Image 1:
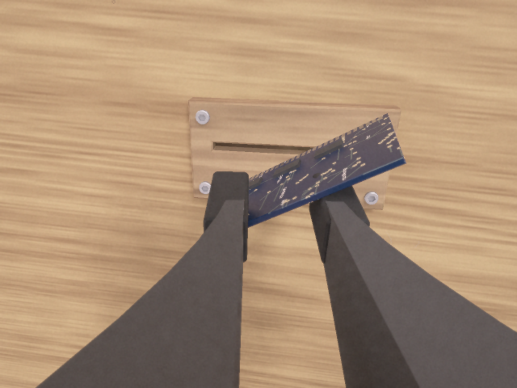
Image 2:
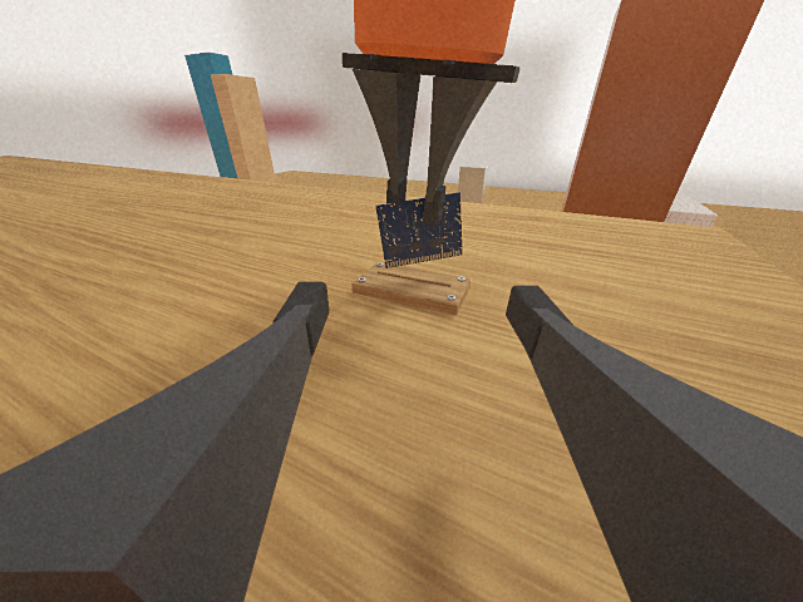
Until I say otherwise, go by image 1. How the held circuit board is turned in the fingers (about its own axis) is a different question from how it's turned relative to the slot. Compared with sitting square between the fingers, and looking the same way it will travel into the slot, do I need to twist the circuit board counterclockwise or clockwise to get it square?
clockwise
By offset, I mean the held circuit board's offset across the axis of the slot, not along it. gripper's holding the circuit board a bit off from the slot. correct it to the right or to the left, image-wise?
to the left
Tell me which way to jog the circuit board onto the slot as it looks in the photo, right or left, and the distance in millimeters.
Left, 8 millimeters
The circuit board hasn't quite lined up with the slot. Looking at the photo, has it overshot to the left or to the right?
It has overshot to the right.
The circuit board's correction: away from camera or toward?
Away from the camera.
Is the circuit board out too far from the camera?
No
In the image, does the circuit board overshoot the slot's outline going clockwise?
No.
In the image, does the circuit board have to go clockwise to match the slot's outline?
Yes.
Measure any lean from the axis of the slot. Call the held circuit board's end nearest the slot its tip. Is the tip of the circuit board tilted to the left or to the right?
The tip is tilted to the right.
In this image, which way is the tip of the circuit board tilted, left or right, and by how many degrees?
Right, 8 degrees
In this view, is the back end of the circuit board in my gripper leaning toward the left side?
Yes
